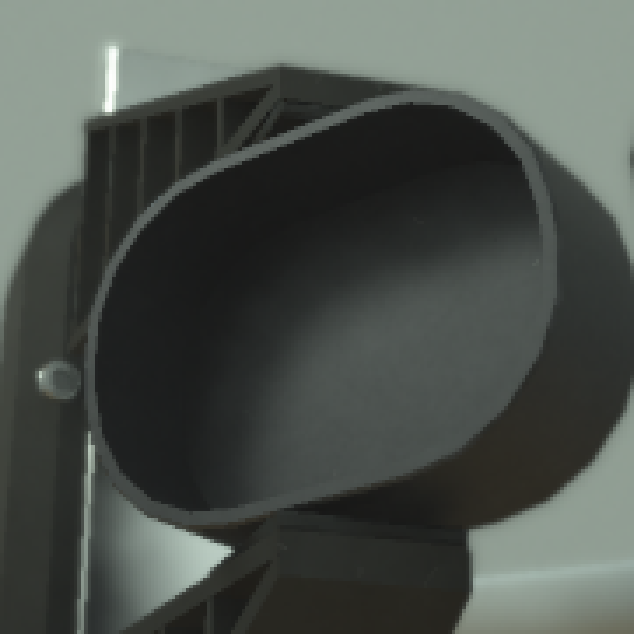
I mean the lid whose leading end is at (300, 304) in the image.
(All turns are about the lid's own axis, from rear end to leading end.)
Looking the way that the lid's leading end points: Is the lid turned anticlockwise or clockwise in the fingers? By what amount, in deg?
5 degrees clockwise
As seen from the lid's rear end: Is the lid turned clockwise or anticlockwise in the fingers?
Clockwise
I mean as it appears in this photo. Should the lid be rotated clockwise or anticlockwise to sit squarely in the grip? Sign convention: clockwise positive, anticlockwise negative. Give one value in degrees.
5
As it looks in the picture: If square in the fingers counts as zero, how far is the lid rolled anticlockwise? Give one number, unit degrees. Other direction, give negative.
5
